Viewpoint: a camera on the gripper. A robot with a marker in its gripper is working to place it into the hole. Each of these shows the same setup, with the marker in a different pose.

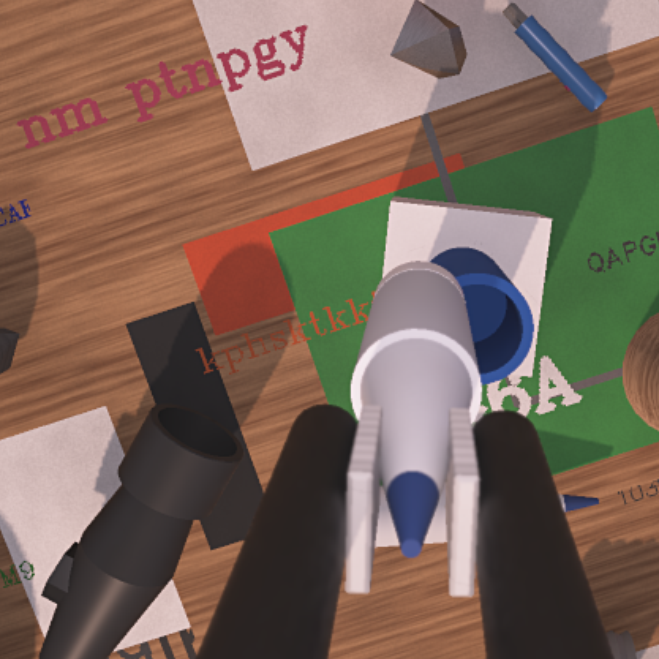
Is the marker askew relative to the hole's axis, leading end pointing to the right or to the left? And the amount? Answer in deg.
Right, 1°
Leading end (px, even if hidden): x=419, y=305

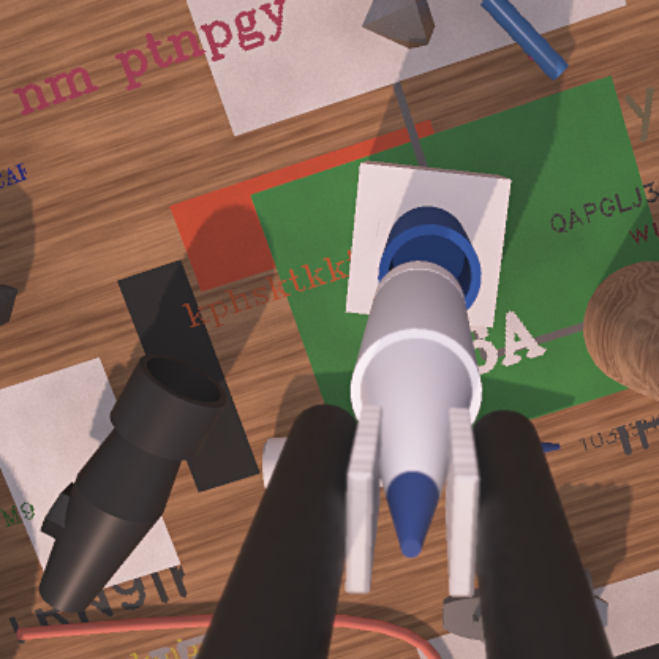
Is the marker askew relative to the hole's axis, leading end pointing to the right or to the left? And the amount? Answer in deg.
0°
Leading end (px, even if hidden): x=419, y=305

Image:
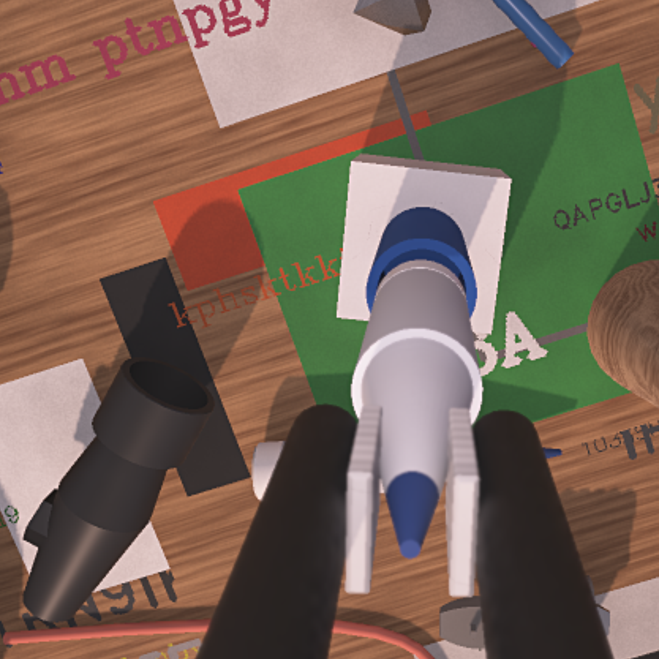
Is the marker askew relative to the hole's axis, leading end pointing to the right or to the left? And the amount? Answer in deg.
0°
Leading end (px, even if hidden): x=420, y=303

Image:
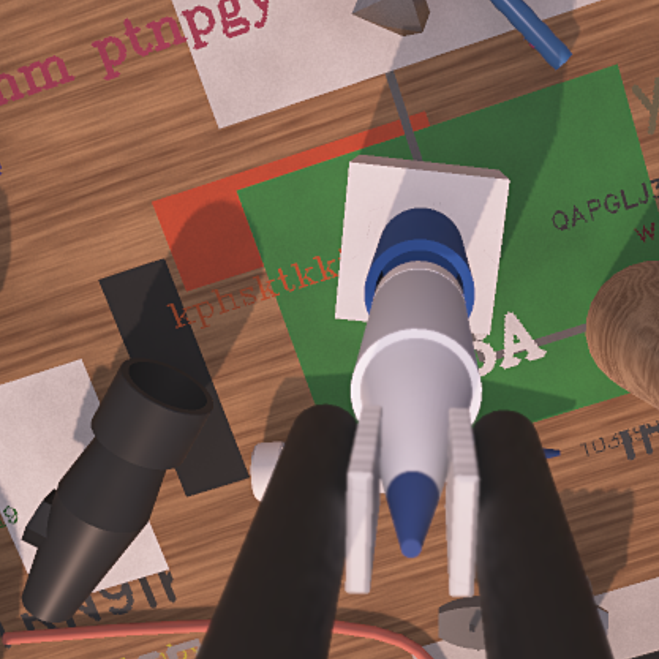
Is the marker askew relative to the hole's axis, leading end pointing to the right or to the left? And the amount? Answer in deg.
0°
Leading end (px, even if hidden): x=419, y=305
